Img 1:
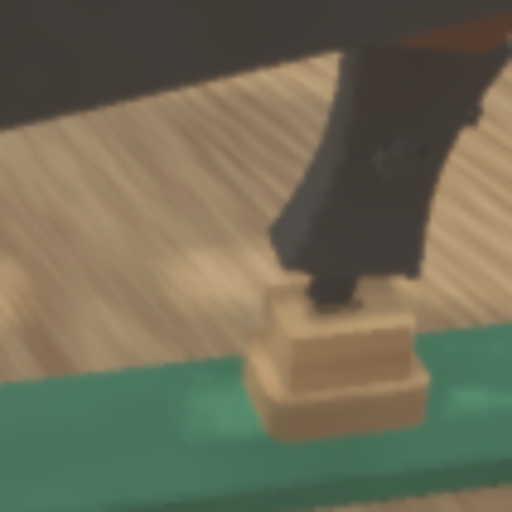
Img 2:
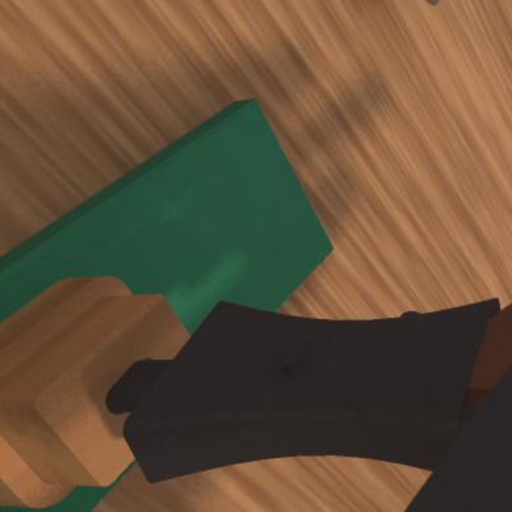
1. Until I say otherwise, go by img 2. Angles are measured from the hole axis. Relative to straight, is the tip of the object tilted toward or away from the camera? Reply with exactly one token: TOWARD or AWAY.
TOWARD
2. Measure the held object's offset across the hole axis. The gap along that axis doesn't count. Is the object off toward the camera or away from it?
toward
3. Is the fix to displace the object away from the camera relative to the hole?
Yes
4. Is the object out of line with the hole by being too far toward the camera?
Yes
